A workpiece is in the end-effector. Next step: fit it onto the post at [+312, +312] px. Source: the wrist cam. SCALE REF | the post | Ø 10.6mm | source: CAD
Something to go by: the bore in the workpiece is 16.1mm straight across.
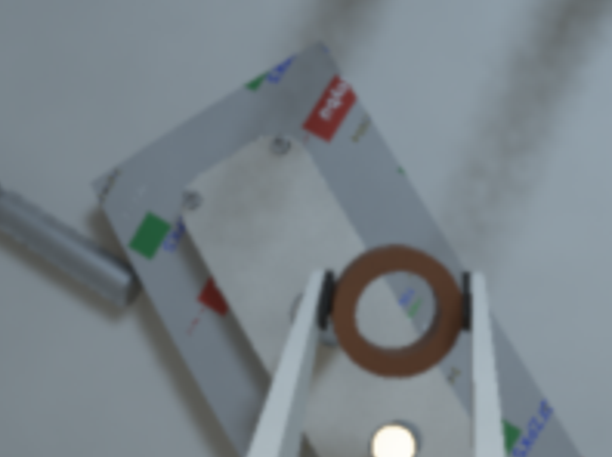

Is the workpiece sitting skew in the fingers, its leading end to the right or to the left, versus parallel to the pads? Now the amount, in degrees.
Left, 12.4 degrees
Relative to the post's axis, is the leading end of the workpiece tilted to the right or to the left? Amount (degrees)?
Left, 12.1 degrees
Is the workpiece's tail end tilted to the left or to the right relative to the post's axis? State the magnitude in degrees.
Right, 12.1 degrees
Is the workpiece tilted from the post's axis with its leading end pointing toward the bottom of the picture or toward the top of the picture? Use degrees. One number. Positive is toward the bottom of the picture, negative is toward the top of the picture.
-17.1
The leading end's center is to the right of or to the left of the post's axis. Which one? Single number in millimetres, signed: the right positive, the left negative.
20.2
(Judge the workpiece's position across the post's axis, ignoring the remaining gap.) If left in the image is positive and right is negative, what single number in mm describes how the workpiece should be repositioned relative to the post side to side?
+20.2 mm
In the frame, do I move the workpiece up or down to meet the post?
up
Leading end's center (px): (393, 307)
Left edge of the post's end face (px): (292, 312)
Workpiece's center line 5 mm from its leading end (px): (397, 312)
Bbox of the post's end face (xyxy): [292, 293, 331, 332]
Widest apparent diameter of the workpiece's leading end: 128 px
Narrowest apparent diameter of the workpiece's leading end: 123 px
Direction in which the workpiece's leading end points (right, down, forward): [-0.23, -0.20, 0.95]
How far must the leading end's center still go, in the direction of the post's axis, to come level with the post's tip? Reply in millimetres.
Hard to tell from nearly end-on: roughly 11 to 33 mm. A side view would help.
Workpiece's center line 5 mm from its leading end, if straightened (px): (391, 304)
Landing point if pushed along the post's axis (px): (401, 320)
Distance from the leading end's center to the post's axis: 20.2 mm
